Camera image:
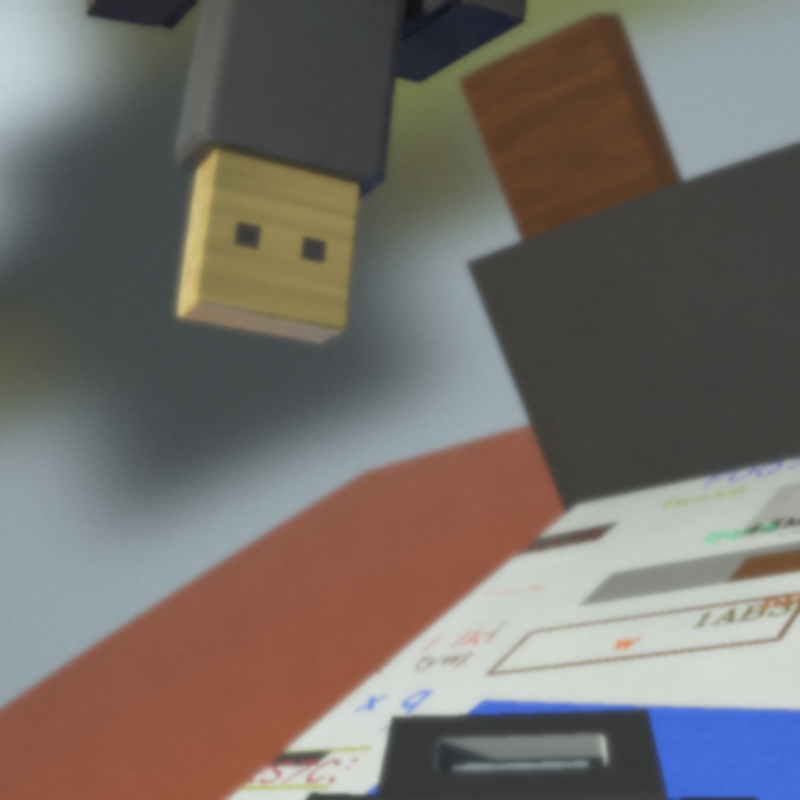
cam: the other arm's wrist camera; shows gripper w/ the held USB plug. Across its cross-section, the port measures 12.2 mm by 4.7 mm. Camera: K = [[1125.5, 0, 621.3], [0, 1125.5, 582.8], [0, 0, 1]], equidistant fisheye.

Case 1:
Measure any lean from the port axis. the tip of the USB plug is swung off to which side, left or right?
left
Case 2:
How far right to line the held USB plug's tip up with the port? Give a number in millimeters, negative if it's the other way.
+17
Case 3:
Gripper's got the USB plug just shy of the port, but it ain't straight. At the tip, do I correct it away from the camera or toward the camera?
Away
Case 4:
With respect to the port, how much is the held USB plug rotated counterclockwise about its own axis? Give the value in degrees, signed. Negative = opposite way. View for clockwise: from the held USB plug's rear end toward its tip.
+34
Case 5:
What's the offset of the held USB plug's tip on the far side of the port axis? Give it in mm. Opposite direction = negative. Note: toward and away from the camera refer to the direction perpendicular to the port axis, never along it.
+14
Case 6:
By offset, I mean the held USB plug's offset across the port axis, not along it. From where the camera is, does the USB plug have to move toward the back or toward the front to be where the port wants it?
front
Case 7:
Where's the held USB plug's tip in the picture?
(261, 324)
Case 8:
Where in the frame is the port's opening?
(520, 752)
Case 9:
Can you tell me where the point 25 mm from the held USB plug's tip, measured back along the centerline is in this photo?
(300, 30)
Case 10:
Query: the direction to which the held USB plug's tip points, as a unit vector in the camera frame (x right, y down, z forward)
[-0.03, 1.00, -0.07]
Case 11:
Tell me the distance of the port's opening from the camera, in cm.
8.0 cm
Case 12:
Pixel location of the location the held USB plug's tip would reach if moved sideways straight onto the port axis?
(508, 339)
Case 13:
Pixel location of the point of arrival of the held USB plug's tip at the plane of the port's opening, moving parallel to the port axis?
(295, 686)
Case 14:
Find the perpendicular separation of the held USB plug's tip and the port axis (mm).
22 mm
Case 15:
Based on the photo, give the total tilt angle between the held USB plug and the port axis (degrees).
25 degrees
